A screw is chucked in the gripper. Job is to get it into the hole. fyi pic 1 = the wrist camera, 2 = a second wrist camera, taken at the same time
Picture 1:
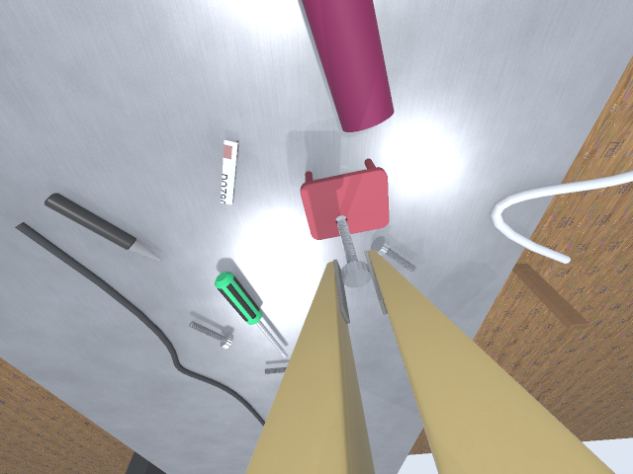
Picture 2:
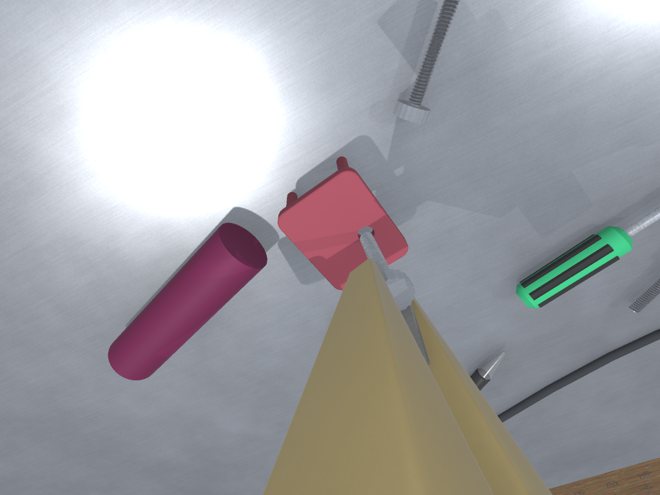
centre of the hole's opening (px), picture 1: (341, 220)
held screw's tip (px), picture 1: (341, 222)
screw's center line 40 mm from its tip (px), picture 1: (355, 273)
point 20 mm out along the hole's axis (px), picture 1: (346, 240)
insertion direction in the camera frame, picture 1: [-0.05, -0.59, 0.80]
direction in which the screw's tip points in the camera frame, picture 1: [-0.10, -0.66, 0.74]
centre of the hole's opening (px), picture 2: (366, 233)
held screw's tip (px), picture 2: (366, 238)
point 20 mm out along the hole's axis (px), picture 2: (373, 259)
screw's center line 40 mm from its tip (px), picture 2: (391, 290)
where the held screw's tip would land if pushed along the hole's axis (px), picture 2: (365, 234)
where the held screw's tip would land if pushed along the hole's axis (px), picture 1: (341, 220)

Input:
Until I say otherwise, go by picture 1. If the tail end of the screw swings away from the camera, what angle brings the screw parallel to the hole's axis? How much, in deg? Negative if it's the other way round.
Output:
-5.7

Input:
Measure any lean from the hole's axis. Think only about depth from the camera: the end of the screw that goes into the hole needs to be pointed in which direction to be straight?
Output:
Away from the camera
